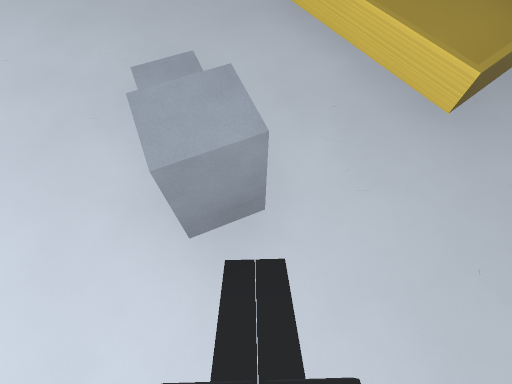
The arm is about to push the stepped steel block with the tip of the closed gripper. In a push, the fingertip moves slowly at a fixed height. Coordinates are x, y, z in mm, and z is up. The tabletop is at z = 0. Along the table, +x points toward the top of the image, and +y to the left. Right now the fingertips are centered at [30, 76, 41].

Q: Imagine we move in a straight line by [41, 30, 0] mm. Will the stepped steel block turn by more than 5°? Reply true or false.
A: true
